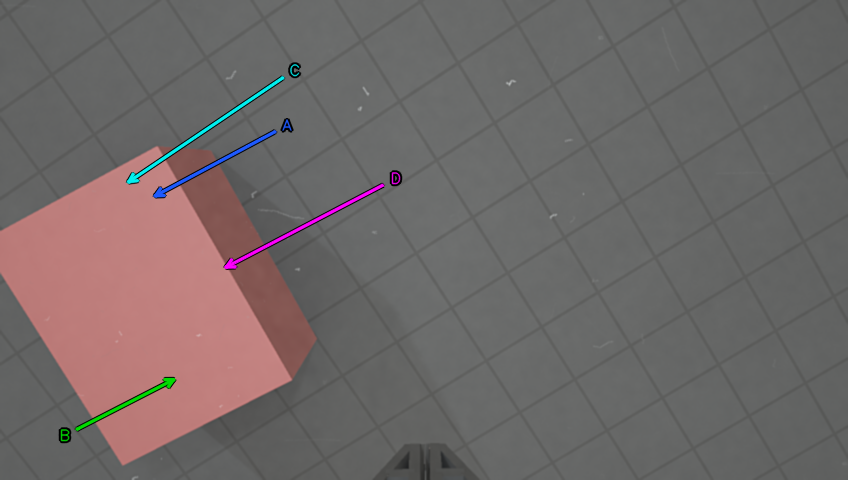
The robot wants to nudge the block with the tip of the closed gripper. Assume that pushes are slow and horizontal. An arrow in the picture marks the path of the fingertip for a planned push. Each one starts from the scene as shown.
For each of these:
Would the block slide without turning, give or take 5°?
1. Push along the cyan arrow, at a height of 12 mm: No.
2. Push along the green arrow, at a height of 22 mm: No.
